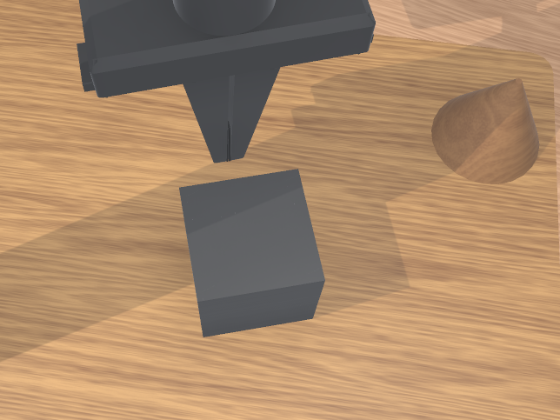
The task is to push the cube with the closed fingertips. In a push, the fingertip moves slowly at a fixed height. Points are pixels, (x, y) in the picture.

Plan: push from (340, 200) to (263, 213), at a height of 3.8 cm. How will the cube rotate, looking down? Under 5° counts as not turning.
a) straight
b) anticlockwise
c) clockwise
b
